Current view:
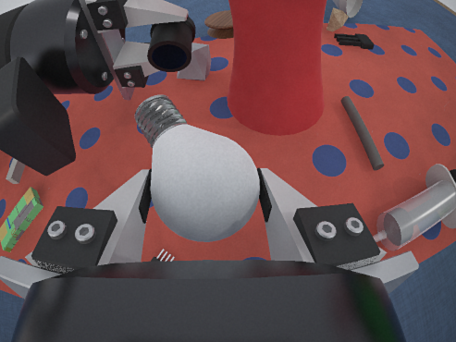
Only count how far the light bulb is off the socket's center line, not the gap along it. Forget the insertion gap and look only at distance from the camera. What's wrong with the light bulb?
Too close to the camera.

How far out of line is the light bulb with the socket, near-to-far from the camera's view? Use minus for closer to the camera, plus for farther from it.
-2 mm

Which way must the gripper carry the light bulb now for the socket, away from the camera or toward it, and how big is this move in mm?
Away from the camera, 2 mm.

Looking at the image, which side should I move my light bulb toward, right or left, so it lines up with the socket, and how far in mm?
Right, 4 mm

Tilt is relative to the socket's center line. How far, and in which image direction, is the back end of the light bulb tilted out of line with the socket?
32.2° to the right

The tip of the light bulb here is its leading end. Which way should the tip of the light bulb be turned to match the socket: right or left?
Right

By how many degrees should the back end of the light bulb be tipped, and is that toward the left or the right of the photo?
32.2°, toward the left.
